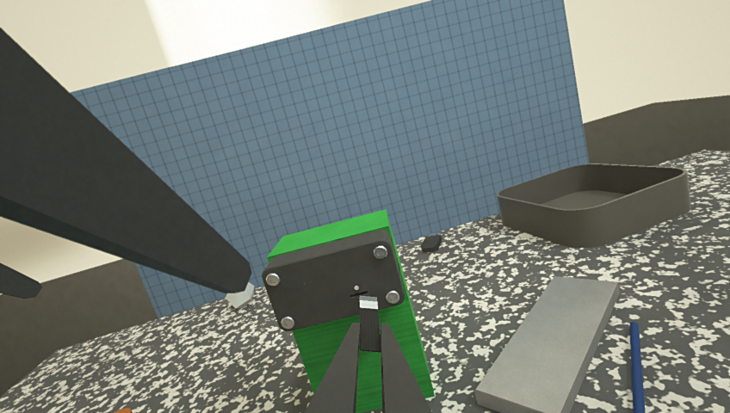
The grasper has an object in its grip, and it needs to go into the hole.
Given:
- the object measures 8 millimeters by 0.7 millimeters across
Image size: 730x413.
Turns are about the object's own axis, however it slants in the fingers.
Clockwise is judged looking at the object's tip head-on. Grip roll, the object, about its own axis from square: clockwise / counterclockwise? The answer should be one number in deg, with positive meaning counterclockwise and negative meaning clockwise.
+6
